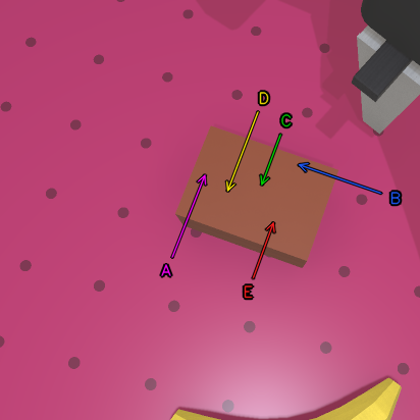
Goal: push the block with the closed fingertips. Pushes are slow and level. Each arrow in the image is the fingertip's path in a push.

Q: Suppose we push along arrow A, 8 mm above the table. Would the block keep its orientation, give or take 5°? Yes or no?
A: No

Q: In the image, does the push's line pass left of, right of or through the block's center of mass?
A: Left of it

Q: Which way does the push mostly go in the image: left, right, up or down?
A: up
